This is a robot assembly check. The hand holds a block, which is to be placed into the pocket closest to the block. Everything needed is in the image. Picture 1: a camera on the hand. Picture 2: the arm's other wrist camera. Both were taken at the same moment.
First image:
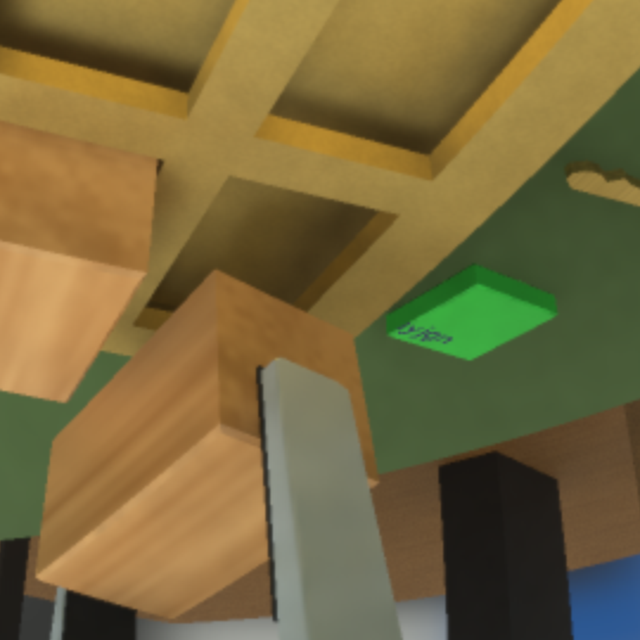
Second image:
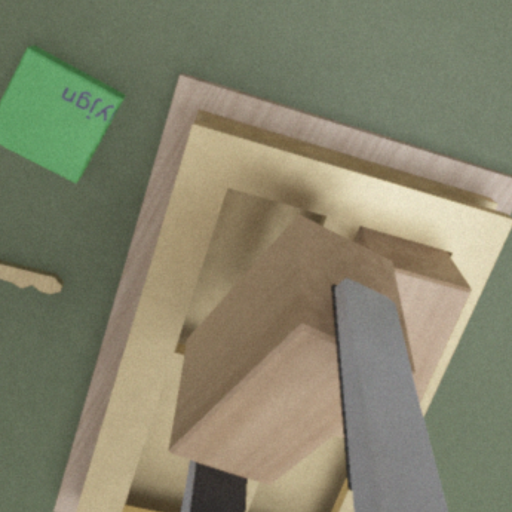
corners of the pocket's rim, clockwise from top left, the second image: [227, 187], [327, 216], [267, 375], [173, 352]
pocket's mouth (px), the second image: [248, 286]
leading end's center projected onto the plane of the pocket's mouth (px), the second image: [281, 262]
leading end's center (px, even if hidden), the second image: [284, 299]
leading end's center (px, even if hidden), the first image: [192, 390]

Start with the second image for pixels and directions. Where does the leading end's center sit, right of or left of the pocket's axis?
right

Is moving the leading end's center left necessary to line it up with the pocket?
yes
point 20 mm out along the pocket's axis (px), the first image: [250, 383]
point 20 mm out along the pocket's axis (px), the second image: [247, 329]
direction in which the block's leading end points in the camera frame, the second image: [0.00, -0.54, 0.84]
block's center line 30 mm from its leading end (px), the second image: [283, 415]
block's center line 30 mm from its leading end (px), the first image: [193, 540]

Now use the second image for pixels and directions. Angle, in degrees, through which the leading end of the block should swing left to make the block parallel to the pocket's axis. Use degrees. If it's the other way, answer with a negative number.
3

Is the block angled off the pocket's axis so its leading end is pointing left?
no

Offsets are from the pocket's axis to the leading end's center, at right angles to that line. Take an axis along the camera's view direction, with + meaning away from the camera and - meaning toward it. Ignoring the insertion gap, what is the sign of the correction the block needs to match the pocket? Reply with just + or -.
+

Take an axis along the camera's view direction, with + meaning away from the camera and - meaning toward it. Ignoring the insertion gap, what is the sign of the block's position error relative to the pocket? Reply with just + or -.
-
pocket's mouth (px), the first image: [251, 278]

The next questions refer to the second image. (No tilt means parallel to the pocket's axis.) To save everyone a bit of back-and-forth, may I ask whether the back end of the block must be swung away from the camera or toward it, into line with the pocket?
Toward

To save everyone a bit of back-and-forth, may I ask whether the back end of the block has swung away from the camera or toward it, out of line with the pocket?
Away
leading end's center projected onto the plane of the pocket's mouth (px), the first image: [197, 295]
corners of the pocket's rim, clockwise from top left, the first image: [228, 175], [400, 215], [267, 350], [131, 325]

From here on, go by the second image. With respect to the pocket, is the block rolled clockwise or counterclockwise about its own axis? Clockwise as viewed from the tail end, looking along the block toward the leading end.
clockwise

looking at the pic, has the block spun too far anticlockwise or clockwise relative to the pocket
clockwise

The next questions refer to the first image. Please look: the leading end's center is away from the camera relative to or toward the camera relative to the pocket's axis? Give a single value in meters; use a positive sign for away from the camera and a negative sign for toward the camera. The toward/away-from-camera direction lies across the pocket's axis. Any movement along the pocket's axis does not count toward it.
0.0072

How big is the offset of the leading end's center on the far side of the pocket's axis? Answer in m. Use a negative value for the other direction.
0.0072
